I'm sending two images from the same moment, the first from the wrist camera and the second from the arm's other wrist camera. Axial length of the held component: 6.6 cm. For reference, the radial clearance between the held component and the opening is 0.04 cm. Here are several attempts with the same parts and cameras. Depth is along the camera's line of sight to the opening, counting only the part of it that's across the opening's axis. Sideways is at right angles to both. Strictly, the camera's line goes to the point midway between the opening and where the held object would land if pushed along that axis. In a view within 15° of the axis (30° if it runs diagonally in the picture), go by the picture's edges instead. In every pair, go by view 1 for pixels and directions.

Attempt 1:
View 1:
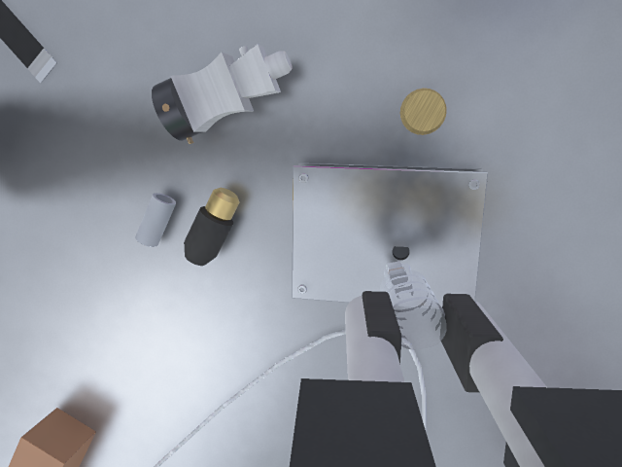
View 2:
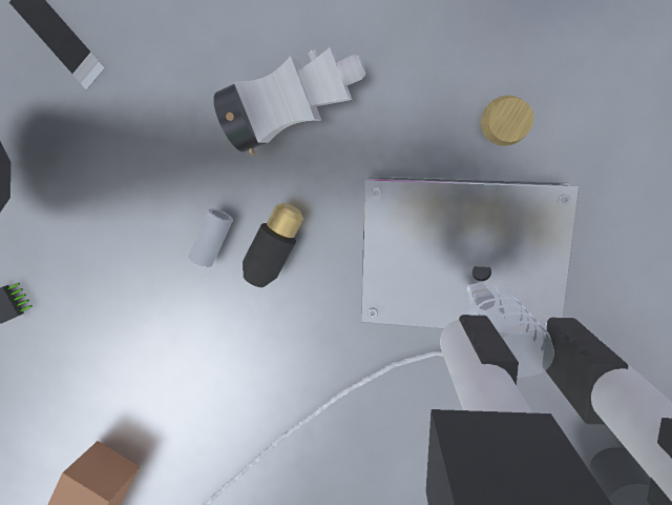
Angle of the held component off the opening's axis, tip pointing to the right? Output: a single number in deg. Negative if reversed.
-7.5

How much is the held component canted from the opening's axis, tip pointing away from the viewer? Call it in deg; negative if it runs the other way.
-0.4

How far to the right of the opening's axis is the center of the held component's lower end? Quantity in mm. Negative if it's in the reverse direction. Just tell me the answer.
-3.0

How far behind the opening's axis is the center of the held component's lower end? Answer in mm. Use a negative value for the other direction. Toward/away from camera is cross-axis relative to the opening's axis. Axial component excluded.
4.7
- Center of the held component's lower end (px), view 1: [394, 266]
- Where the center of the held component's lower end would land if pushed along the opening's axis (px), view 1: [394, 261]

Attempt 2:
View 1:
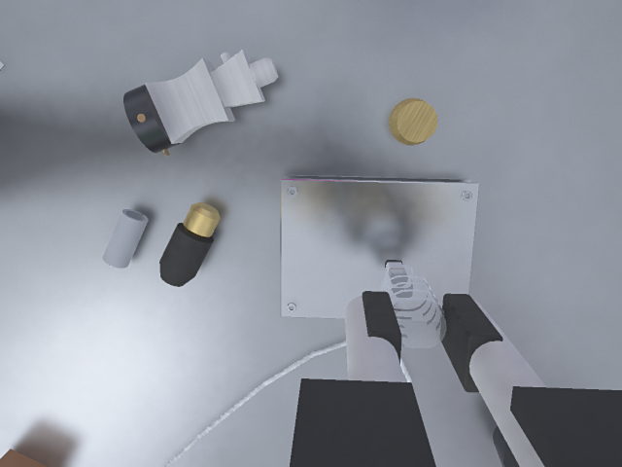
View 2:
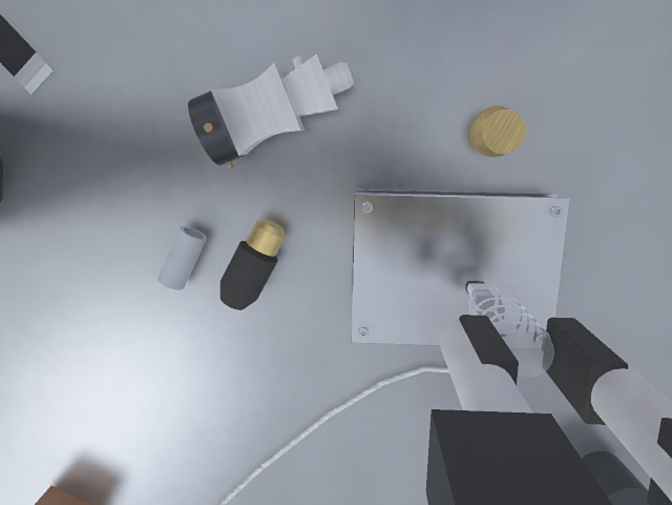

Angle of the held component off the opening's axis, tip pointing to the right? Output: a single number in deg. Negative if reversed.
0.0

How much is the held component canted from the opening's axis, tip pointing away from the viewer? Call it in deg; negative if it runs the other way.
0.0

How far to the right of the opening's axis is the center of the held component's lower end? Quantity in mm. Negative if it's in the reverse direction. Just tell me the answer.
0.0

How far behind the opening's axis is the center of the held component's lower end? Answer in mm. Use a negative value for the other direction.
0.0
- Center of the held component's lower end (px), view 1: [394, 266]
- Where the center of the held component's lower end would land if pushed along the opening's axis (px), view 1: [393, 265]

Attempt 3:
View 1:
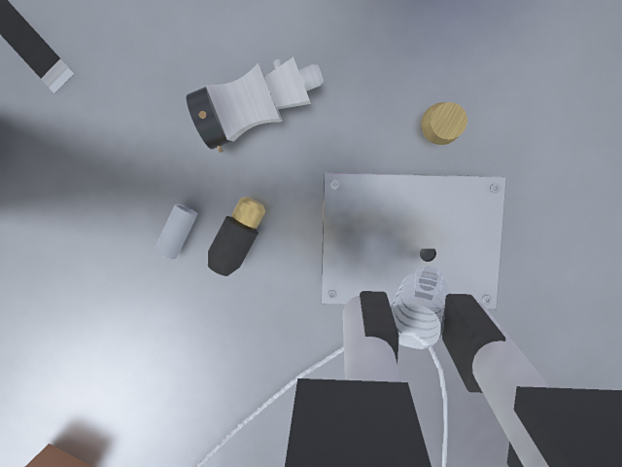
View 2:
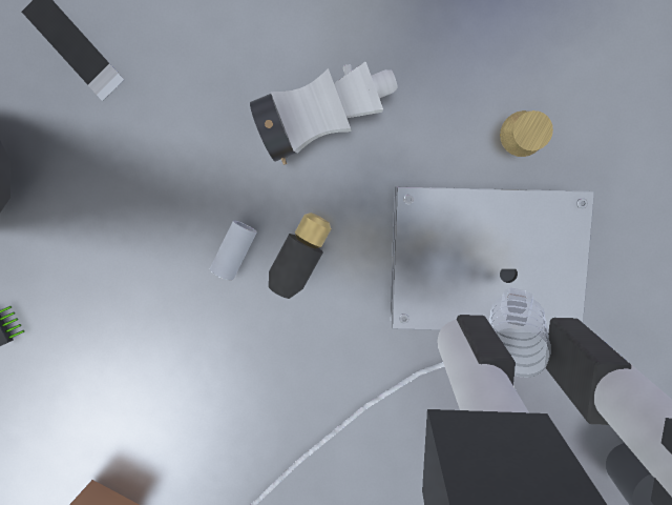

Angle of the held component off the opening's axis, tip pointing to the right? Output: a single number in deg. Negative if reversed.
16.3

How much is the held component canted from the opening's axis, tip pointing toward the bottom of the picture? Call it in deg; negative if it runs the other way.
-3.8

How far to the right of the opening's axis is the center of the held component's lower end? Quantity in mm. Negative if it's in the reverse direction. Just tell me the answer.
-2.6

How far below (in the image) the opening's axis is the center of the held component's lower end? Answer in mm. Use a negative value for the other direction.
4.4
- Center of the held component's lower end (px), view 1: [431, 271]
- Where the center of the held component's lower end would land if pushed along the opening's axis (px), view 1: [422, 262]

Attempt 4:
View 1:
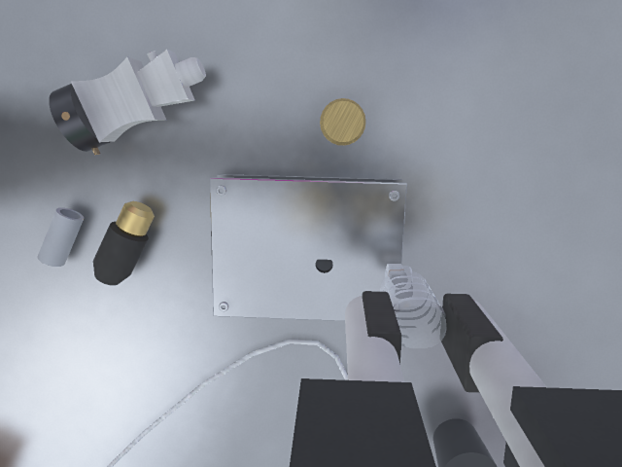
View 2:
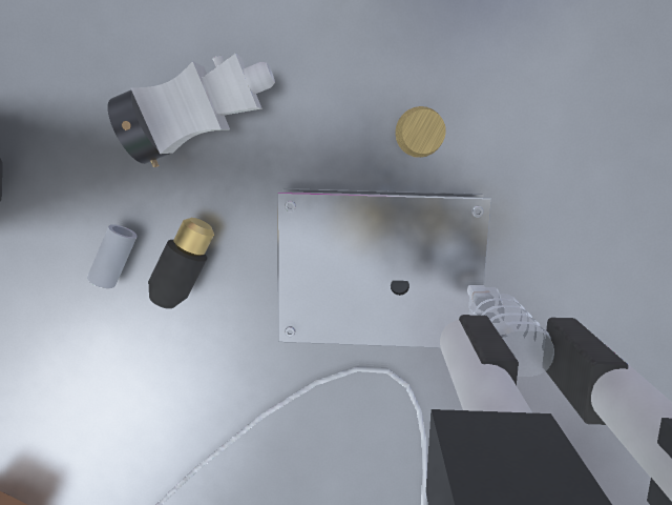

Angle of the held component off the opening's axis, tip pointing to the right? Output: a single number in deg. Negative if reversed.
0.0

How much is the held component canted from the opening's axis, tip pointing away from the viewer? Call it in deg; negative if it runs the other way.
0.0

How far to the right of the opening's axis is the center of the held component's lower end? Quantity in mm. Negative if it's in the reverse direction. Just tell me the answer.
31.5

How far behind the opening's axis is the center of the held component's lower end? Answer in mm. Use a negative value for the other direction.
6.7
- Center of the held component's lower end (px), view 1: [394, 267]
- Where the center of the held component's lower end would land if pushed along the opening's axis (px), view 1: [393, 267]
